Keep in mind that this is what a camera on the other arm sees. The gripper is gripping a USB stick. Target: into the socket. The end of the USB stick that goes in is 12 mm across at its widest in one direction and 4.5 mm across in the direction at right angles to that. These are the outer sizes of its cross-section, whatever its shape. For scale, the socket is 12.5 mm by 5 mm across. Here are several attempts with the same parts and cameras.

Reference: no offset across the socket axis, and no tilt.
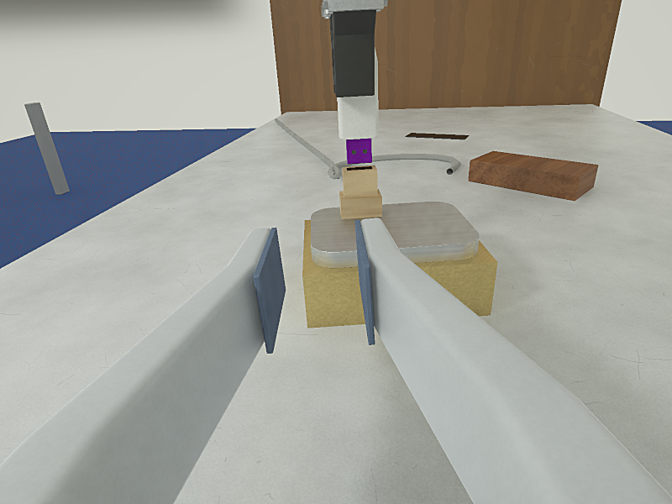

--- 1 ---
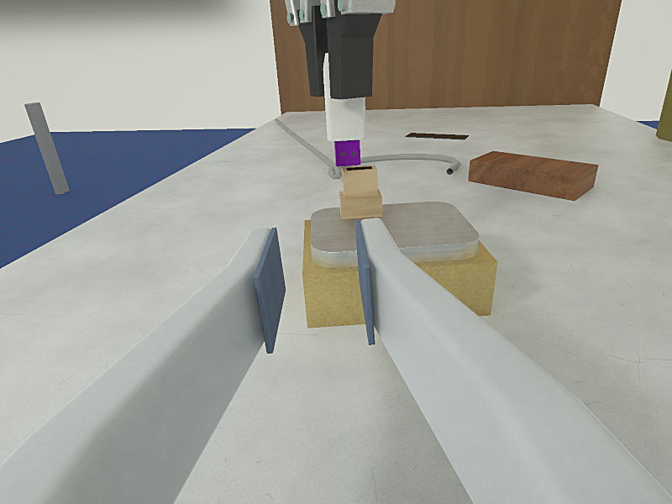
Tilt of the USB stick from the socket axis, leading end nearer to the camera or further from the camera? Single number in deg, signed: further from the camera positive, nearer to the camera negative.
-8.8
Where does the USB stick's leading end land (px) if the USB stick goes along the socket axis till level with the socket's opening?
[348, 168]
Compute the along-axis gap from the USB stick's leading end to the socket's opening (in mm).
2 mm
